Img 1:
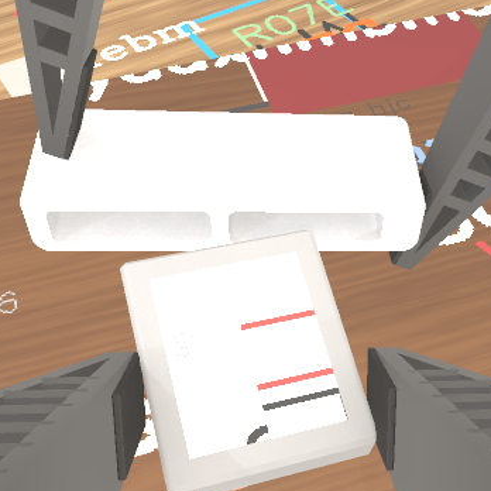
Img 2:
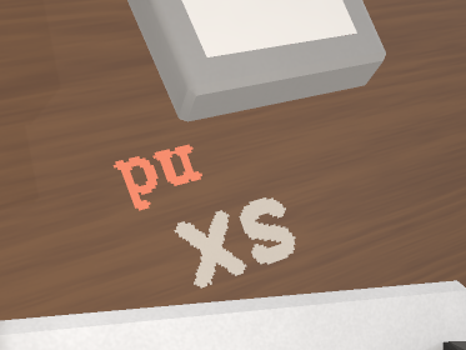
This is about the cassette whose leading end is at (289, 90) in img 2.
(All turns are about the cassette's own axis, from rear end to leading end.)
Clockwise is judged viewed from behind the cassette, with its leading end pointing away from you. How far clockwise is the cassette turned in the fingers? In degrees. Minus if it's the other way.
2
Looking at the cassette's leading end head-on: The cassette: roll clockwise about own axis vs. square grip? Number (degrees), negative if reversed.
-2
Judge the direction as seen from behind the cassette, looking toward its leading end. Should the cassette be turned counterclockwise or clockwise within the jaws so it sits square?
counterclockwise
